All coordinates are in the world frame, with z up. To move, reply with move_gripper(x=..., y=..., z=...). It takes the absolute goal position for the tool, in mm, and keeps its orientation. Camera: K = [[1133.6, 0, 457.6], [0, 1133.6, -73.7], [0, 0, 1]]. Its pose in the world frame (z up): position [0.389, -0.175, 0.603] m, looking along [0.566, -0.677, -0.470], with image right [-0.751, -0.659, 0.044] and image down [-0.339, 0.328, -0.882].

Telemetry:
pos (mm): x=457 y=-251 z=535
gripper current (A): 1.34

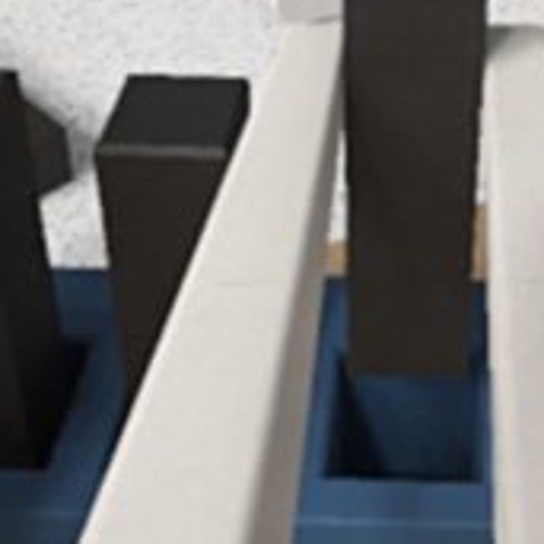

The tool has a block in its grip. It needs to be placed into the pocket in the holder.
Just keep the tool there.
move_gripper(x=457, y=-251, z=535)

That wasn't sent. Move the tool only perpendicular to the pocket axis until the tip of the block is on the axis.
move_gripper(x=457, y=-251, z=535)

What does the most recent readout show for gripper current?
1.34 A
